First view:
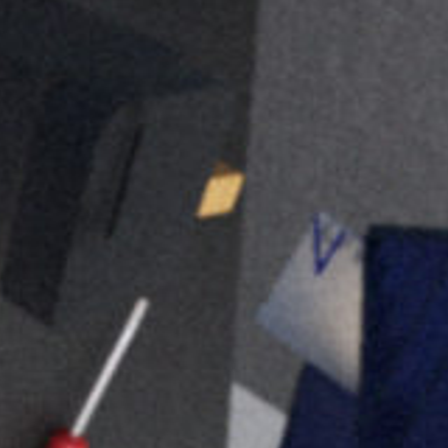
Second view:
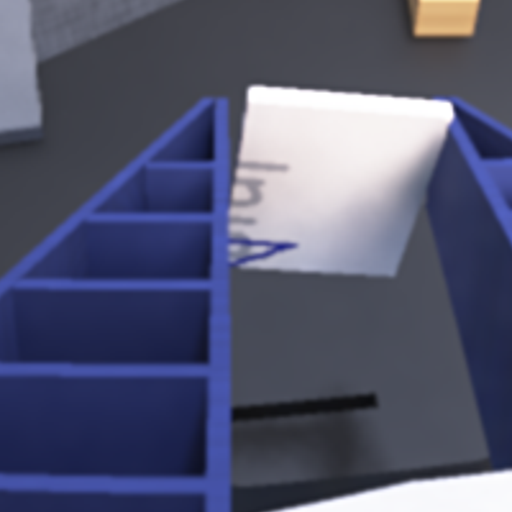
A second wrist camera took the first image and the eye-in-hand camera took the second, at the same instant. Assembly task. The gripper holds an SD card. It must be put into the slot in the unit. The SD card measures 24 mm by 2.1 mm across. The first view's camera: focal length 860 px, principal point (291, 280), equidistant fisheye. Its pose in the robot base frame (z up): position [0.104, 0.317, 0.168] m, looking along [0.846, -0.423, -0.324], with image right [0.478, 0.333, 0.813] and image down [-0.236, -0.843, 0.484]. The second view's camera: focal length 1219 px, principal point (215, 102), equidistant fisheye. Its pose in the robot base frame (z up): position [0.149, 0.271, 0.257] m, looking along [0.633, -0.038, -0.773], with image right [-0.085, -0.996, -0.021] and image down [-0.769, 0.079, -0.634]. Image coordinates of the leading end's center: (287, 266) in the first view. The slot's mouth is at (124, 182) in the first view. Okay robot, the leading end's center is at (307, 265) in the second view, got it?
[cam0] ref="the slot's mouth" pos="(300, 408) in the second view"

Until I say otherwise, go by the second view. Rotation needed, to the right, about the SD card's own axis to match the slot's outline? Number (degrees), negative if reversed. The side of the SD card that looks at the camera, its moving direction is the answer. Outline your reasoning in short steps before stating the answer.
Across its leading end, its midline runs from (219, 260) to (393, 270)
Matched to the slot, that would run from (219, 266) to (392, 264)
So it's rolled about 5° to the left
Answer: +5

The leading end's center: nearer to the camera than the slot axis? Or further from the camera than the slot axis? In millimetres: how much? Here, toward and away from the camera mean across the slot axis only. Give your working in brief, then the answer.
The second view: leading end at (307, 265), slot at (300, 408)
The first view: leading end at (287, 266), slot at (124, 182)
Let g be the gap along the axis, d the offset away from the second view's camera, and s the offset to the right in the second view
s ≈ -0.1 mm
In the second view it looks 19.3 mm out along the axis: 0.51 g + 0.86 d = 19.3
In the first view it looks 32.6 mm out along the axis: 0.89 g + 0.43 d + 0.12 s = 32.6
Solving: g = 36.2 mm, d = 1.0 mm
Answer: Further, 1.0 mm

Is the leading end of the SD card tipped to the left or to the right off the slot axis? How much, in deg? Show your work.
Leading end at (307, 265)
30 mm back along its center line: (348, 112)
If it were straight, that would be at (314, 110)
The difference has a component of 34.9 px to the right
At about 8.51 px/mm, that's 34.9 / 8.51 = 4.1 mm
Its back end leans asin(4.1 / 30) = 8° that way, so its leading end points to the left
Answer: Left, 8°
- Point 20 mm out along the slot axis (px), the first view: (210, 228)
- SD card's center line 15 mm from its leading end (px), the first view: (354, 315)
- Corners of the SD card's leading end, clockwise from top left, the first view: (318, 212), (322, 211), (258, 317), (253, 320)
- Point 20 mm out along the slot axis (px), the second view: (304, 338)
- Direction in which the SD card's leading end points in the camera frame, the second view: [-0.11, 0.70, 0.71]
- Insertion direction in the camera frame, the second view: [0.03, 0.71, 0.71]
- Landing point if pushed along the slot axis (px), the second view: (300, 402)
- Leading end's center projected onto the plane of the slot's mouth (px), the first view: (127, 181)
